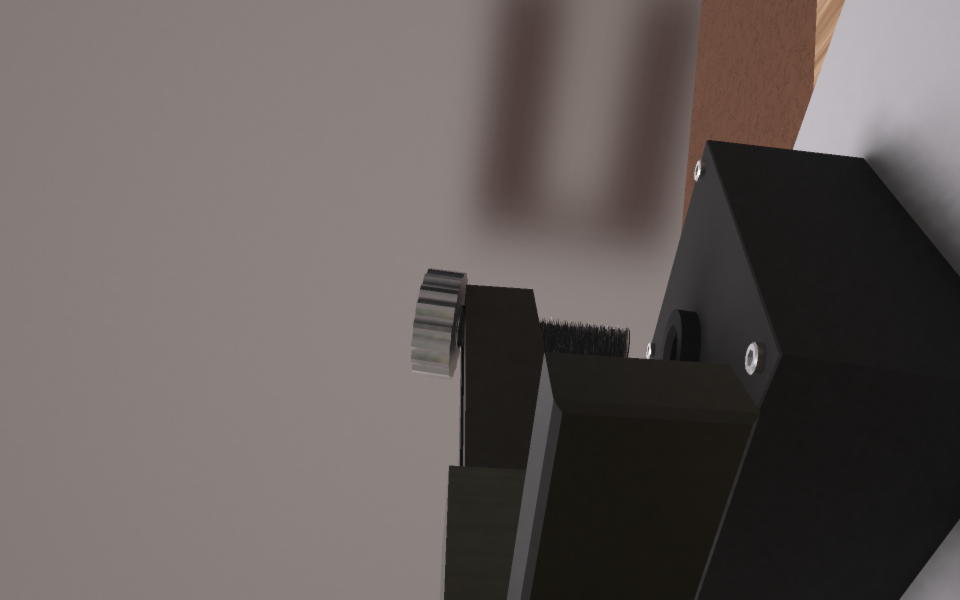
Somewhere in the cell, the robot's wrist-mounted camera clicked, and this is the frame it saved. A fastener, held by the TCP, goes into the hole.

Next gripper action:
It's lined up and straight, so guide it straight in.
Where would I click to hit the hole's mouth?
(669, 356)
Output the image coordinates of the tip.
(626, 349)
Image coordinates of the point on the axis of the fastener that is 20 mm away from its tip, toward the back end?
(534, 336)
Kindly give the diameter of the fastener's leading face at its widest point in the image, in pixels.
44
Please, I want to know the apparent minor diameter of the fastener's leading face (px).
6
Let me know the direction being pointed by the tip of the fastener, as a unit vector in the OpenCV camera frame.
[0.99, 0.14, -0.08]
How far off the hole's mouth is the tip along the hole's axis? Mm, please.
9.2 mm
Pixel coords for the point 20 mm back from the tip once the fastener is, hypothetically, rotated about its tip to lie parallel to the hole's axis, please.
(534, 336)
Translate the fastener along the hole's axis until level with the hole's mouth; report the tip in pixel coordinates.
(668, 355)
